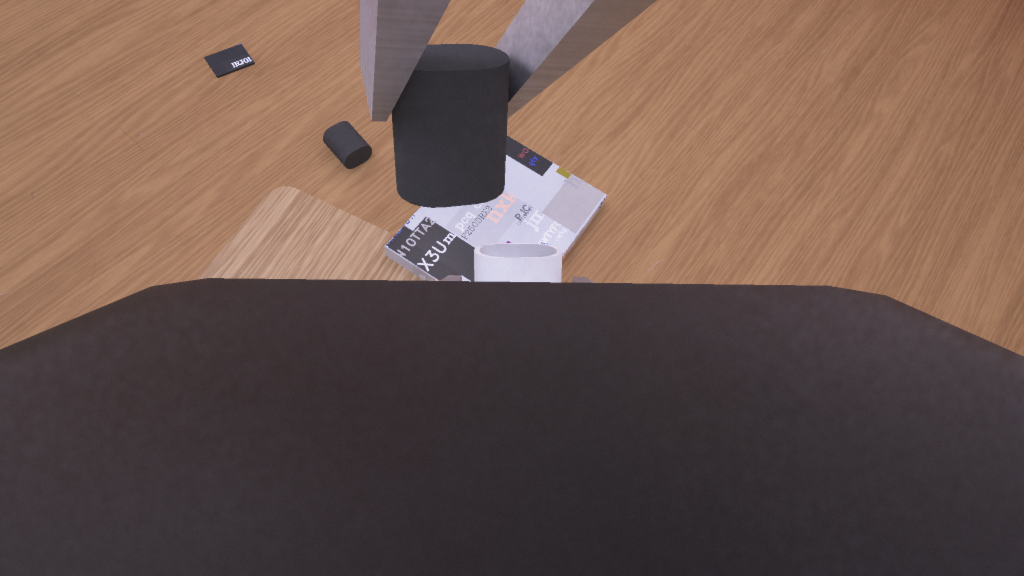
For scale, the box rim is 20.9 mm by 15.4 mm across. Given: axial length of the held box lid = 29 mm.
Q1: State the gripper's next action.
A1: Tilt the held box lid's back end 18° further from the camera, pivoting on its leading end. Turn it 12° clockwise, as seen from its back end. Shift the held box lid 15.8 mm to the right. Then guide it straight on.
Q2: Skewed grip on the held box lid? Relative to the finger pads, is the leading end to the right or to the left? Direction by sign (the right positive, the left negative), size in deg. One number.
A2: 7
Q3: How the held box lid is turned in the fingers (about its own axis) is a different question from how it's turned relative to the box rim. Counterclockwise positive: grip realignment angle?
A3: +10°
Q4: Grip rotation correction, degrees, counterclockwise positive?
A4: +10°
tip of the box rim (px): [518, 250]
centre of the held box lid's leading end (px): [450, 187]
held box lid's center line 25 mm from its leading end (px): [449, 78]
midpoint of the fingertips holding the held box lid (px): [433, 97]
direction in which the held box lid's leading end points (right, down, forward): [-0.04, 0.82, 0.58]
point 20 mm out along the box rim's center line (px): [519, 165]
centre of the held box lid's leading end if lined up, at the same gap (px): [519, 187]
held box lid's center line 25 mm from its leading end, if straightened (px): [449, 72]
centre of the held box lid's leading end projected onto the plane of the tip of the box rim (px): [451, 250]
